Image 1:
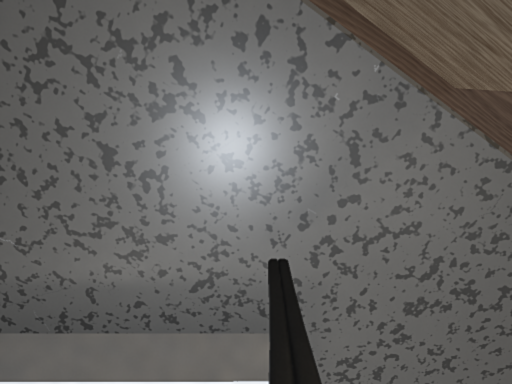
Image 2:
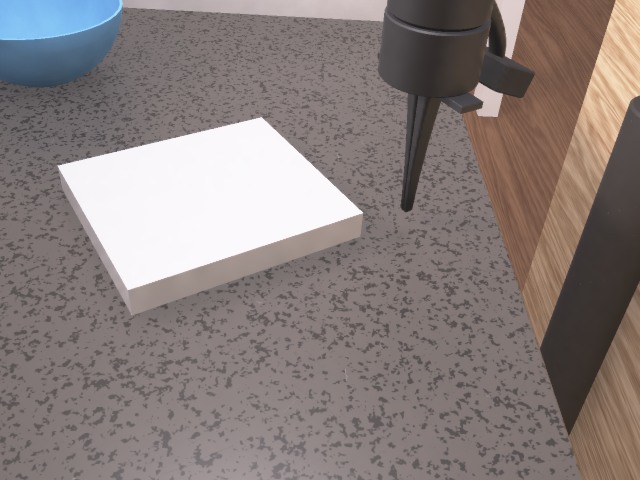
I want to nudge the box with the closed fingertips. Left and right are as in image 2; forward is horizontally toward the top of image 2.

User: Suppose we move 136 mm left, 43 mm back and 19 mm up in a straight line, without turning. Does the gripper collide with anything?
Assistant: Yes.
